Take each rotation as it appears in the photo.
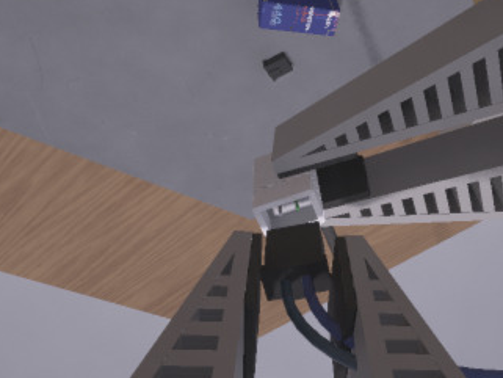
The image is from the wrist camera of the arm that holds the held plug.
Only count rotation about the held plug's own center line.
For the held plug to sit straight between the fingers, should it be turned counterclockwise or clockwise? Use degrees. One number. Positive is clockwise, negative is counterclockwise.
15
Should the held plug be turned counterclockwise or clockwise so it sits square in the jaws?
clockwise
